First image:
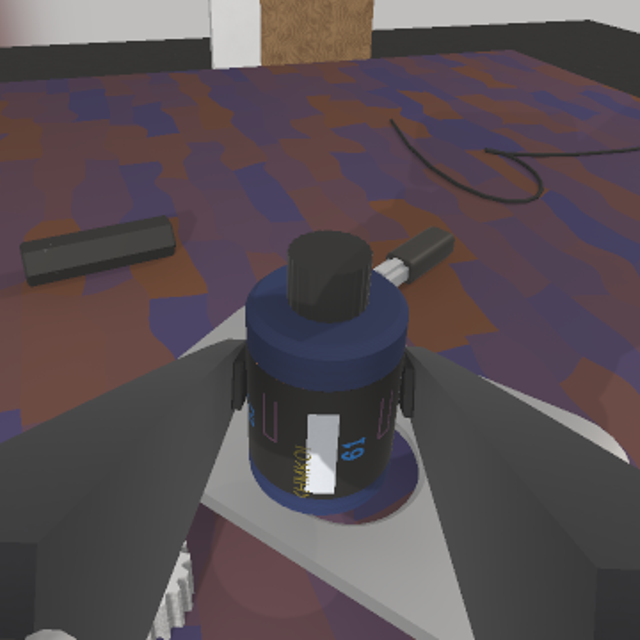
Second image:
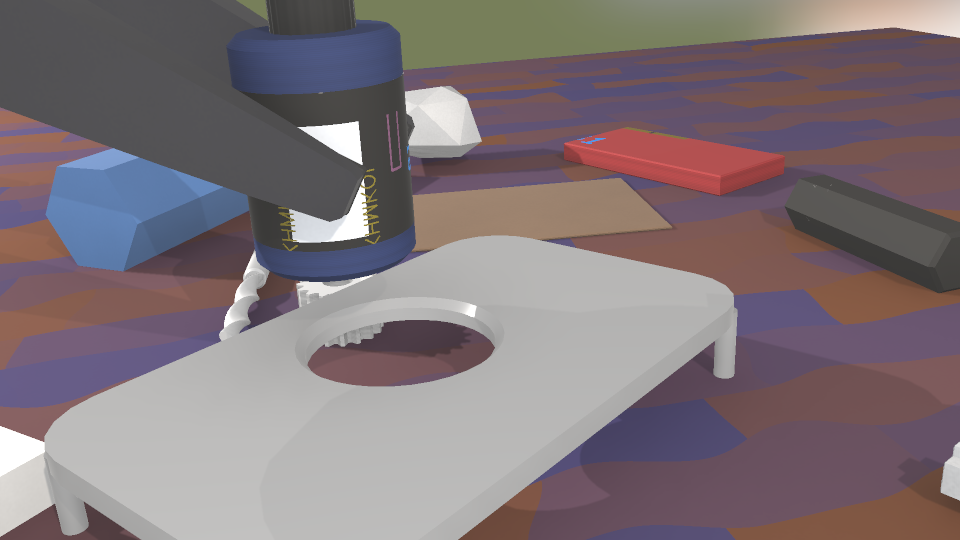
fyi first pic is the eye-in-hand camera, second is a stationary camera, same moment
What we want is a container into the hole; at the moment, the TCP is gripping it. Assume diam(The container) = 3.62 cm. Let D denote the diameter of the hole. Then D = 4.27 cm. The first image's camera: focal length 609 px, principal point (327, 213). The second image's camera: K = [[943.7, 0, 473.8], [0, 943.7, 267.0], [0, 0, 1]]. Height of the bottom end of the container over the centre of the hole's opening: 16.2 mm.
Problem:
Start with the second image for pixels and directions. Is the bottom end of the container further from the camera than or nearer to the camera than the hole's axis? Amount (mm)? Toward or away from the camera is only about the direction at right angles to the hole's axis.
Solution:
12.6 mm further
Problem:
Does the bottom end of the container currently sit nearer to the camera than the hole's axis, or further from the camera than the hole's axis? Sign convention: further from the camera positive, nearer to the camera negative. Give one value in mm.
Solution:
12.6
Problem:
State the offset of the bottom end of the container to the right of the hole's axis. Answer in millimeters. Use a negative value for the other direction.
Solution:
-12.2
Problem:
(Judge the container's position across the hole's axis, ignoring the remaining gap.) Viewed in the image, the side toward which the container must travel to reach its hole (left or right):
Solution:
Right
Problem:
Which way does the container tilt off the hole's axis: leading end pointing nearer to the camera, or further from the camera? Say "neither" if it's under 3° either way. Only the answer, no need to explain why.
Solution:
neither
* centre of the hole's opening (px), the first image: (347, 453)
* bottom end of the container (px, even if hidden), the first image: (319, 457)
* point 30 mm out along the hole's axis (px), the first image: (353, 376)
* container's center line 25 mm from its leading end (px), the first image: (323, 384)
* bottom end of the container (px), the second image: (337, 255)
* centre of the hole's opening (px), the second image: (400, 337)
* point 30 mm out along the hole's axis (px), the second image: (389, 209)
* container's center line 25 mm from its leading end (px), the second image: (326, 148)
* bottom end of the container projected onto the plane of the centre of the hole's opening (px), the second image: (344, 320)
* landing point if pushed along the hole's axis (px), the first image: (317, 498)
